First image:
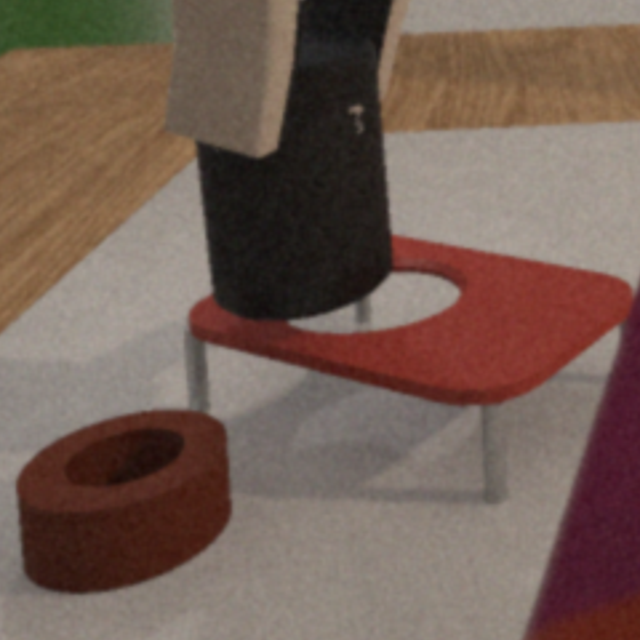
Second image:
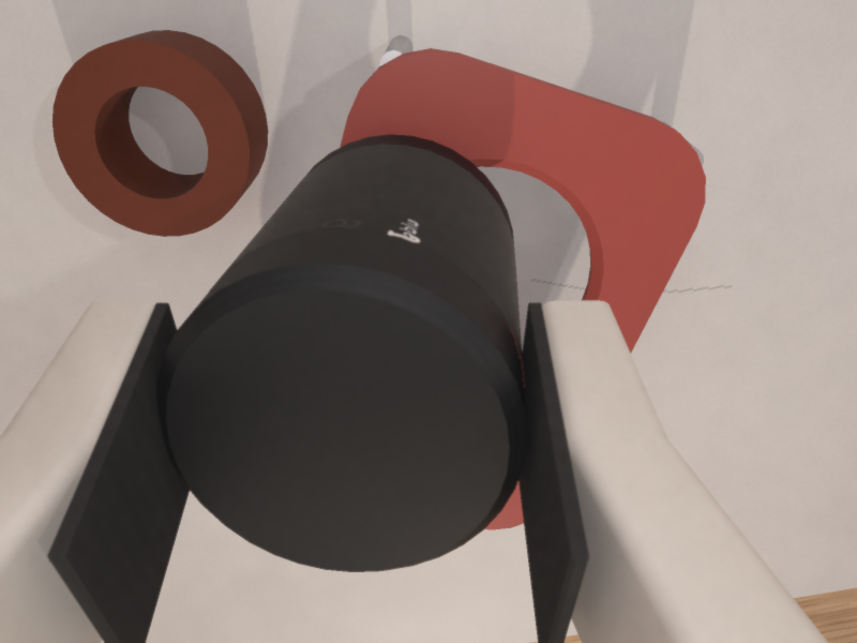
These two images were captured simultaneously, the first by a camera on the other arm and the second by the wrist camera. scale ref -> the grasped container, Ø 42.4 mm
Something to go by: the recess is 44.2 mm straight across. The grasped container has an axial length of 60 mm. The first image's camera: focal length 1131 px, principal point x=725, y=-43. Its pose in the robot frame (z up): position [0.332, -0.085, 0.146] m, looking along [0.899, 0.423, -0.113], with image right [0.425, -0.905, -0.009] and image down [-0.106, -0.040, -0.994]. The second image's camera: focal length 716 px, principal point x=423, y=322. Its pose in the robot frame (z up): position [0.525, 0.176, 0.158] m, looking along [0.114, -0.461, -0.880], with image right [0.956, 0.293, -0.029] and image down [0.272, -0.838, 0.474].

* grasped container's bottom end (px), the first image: x=306, y=284
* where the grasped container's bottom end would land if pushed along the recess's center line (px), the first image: x=308, y=316
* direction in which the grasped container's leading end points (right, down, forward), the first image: [0.03, 0.99, 0.17]
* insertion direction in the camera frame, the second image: [0.03, -0.47, 0.88]
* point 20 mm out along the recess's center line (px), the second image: x=487, y=324
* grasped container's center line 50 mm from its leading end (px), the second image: x=351, y=395
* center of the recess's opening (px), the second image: x=482, y=277
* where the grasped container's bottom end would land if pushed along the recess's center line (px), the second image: x=401, y=230

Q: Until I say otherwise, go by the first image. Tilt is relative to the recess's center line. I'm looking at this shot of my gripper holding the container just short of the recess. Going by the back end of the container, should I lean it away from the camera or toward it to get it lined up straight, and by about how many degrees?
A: Away from the camera, 2.6°

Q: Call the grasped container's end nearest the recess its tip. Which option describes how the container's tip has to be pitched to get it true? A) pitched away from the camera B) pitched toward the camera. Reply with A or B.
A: B
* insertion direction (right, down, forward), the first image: [0.01, 0.99, 0.11]

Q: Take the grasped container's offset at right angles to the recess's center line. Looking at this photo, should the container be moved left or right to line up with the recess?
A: It should be moved right.

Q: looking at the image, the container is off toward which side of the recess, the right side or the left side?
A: the left side
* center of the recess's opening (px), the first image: x=373, y=292

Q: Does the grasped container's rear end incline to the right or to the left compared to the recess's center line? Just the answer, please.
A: left

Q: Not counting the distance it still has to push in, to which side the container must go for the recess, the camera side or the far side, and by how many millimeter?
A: To the far side, 10 mm.
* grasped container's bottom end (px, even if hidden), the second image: x=399, y=247
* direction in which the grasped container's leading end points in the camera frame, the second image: [0.09, -0.46, 0.88]
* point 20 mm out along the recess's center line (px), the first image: x=370, y=218
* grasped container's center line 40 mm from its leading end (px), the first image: x=291, y=130

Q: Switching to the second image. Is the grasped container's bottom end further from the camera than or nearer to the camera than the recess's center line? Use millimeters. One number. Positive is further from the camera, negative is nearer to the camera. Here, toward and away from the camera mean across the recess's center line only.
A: -10

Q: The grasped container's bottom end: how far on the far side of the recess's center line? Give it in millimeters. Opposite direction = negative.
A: -10
